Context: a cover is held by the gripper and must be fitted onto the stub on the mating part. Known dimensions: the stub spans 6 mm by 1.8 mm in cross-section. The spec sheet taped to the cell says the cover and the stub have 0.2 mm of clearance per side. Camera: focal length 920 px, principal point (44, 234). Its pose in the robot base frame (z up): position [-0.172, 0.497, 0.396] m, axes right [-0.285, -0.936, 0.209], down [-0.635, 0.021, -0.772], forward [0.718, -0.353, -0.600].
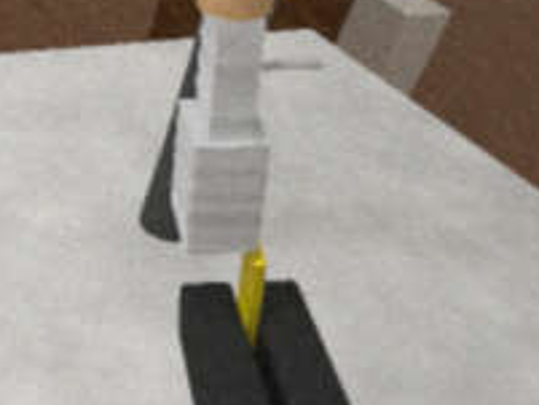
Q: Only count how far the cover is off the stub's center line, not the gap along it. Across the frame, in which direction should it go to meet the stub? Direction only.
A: right

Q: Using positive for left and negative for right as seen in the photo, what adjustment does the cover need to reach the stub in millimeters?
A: -5.7 mm

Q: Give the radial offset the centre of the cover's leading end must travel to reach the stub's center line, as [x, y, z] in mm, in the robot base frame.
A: [-4.9, -3.6, 1.2]

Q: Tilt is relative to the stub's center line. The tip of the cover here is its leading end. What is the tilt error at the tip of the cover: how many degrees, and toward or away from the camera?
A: 6° toward the camera

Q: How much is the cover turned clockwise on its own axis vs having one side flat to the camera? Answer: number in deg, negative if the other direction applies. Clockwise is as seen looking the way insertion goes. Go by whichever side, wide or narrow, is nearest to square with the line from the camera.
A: -12

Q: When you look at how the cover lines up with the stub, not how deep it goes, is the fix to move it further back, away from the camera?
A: No

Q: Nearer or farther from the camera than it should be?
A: farther

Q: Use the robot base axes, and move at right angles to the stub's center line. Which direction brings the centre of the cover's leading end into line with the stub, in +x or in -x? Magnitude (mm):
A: -x, 4.9 mm
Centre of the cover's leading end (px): (212, 225)
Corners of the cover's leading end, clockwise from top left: (170, 200), (237, 198), (257, 253), (184, 254)
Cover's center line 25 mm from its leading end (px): (230, 41)
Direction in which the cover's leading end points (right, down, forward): [0.01, 0.84, 0.54]

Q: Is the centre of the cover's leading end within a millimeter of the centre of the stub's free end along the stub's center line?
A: Yes
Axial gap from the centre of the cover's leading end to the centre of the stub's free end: 0.9 mm
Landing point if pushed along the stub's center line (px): (211, 230)
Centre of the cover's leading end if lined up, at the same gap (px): (256, 241)
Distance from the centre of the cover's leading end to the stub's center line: 6.2 mm
